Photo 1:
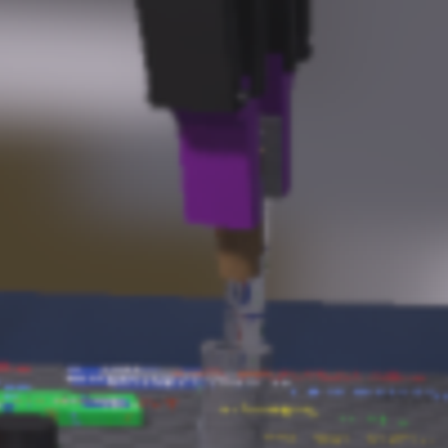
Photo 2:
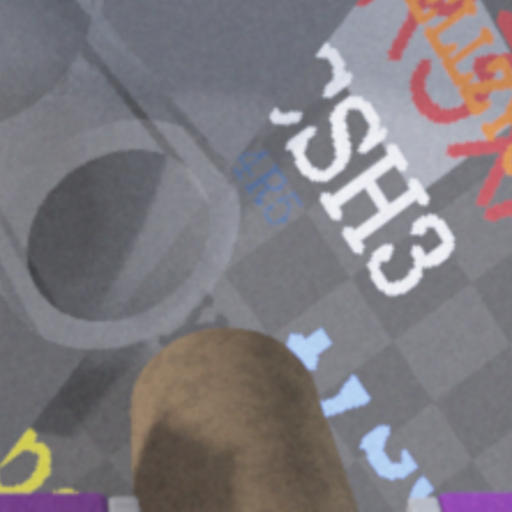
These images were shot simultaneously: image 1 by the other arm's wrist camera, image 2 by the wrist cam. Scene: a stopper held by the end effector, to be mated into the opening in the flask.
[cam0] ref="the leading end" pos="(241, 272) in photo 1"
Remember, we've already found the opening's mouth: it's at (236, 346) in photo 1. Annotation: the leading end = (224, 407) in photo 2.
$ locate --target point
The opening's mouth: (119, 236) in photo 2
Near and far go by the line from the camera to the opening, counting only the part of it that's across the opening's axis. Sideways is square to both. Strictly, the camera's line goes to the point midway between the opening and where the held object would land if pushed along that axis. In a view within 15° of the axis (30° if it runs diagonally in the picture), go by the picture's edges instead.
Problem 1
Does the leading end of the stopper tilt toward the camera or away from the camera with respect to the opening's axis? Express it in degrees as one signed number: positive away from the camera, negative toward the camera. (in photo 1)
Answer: 16
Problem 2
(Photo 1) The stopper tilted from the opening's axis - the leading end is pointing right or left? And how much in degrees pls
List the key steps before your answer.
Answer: Leading end at (241, 272)
10 mm back along its center line: (240, 243)
If it were straight, that would be at (243, 241)
The difference has a component of 3.0 px left
At about 3.2 px/mm, that's 3.0 / 3.2 = 0.9 mm
Its rear end leans asin(0.9 / 10) = 5° that way, so its leading end points right
Answer: right, 5 degrees
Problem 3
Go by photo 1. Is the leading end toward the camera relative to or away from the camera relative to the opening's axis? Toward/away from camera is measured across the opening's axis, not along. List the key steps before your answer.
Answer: Photo 1: leading end at (241, 272), opening at (236, 346)
Photo 2: leading end at (224, 407), opening at (119, 236)
Let g be the gap along the axis, d the offset away from photo 1's camera, and s the offset to the right in photo 1
s ≈ -0.1 mm
In photo 1 it looks 23.4 mm out along the axis: 0.98 g + 0.19 d = 23.4
In photo 2 it looks -0.7 mm across the axis (right is positive): 0.98 d - 0.19 s = -0.7
Solving: g = 24.0 mm, d = -0.7 mm
Answer: toward
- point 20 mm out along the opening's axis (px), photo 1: (240, 284)
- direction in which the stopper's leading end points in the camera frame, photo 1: [0.07, 0.92, 0.38]
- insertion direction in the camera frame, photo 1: [-0.05, 0.99, 0.13]
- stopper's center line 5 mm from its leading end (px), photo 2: (232, 451)
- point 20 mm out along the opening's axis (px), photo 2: (212, 372)
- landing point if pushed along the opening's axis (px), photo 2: (111, 239)
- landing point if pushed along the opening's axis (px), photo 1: (236, 347)
